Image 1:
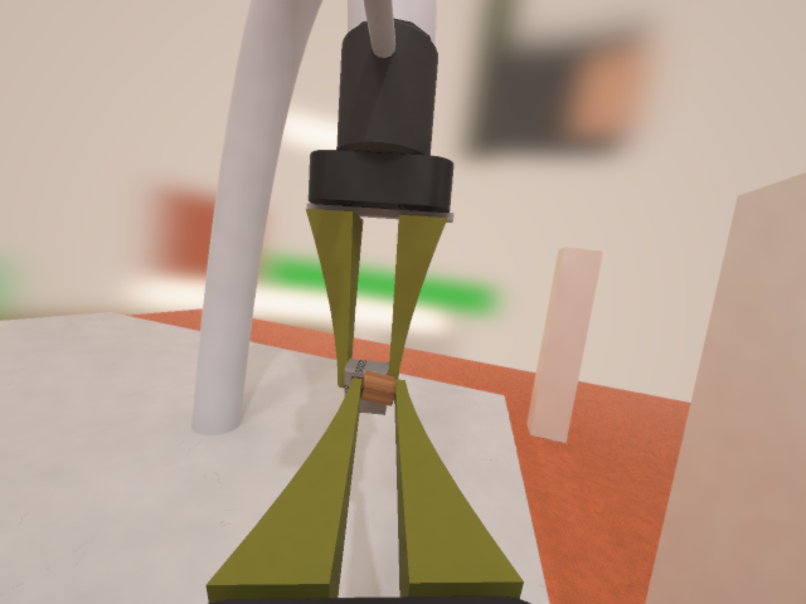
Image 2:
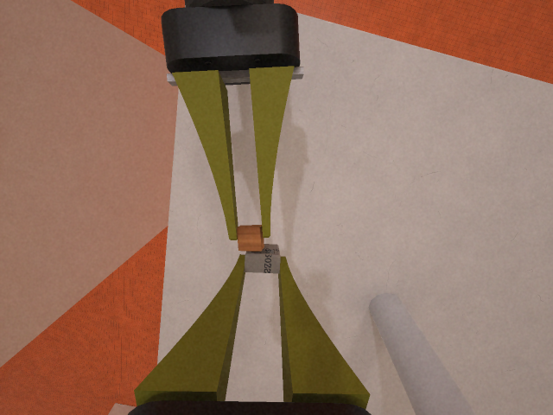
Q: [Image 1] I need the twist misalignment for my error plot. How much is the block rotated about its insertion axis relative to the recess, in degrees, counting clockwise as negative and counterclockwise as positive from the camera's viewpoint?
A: -14°
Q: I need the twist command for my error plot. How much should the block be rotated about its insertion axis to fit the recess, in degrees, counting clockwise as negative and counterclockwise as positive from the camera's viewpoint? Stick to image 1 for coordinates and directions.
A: 14°
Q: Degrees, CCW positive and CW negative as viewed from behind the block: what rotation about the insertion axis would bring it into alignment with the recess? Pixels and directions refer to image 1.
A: 14°
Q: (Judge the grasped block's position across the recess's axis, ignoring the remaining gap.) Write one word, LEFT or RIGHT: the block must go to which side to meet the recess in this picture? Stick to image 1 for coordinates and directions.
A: LEFT
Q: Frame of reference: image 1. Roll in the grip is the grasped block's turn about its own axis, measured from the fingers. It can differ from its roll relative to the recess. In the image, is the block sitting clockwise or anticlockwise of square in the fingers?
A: clockwise
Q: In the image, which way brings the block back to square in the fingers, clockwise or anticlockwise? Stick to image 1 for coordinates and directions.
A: anticlockwise
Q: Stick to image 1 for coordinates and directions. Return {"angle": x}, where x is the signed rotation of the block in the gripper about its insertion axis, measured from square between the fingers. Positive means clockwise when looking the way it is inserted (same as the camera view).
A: {"angle": 14}
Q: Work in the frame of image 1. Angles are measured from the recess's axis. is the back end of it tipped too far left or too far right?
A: right
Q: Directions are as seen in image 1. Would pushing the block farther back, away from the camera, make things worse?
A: No
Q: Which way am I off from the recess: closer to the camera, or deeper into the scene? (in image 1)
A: Closer to the camera.
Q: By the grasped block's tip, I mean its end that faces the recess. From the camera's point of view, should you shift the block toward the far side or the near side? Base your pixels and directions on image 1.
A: The far side
